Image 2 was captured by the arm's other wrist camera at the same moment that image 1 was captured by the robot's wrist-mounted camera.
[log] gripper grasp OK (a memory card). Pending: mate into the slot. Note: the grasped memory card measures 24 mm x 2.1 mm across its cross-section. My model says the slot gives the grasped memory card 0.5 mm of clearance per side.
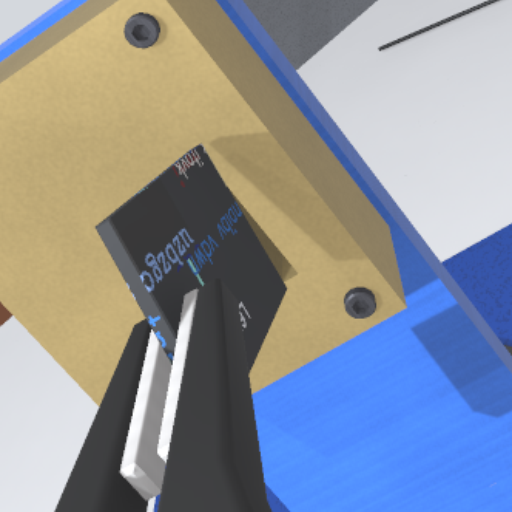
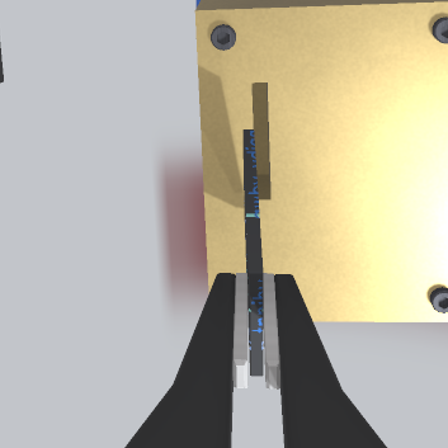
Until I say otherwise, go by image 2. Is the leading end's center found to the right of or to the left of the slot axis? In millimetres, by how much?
Left, 2.7 mm
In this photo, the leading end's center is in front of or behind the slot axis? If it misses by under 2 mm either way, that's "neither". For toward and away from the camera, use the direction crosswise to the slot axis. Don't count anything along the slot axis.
Behind
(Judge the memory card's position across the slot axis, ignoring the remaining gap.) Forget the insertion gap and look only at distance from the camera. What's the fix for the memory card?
Move it toward the camera.
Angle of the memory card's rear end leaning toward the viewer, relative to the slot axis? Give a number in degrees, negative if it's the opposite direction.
-19
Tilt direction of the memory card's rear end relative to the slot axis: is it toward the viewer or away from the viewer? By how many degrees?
Away, 19°
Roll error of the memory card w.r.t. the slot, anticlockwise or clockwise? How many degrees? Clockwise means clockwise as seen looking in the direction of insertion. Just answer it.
Clockwise, 1°
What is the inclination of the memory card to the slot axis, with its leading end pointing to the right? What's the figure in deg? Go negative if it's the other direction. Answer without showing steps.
-1
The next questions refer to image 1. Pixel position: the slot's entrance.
(244, 222)
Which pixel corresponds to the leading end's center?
(238, 217)
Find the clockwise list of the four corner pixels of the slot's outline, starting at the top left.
(188, 169), (204, 158), (298, 273), (282, 283)
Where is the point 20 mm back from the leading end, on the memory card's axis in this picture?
(195, 275)
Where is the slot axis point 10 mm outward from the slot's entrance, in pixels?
(241, 265)
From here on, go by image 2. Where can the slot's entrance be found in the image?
(261, 142)
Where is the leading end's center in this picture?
(249, 177)
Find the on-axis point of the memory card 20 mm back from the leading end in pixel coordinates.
(253, 261)
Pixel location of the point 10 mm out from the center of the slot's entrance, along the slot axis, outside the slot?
(262, 161)
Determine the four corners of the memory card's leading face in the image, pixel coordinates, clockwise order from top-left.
(242, 128), (253, 128), (254, 221), (244, 221)
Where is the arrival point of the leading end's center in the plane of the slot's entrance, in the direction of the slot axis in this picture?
(249, 164)
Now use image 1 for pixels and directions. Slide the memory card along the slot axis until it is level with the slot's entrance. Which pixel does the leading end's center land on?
(240, 192)
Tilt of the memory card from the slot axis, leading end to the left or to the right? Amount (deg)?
Right, 13°
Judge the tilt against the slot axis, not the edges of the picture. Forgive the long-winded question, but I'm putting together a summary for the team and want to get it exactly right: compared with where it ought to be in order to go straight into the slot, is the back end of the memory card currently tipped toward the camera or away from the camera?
Toward
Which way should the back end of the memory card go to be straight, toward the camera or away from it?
Away from the camera, by 14°.
